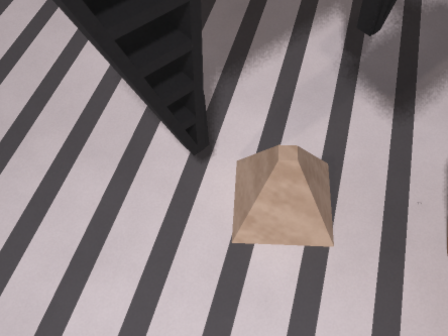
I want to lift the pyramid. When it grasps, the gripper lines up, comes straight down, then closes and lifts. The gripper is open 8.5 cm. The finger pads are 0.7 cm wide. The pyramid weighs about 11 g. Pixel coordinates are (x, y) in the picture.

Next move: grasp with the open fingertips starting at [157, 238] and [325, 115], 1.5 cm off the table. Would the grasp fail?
Yes
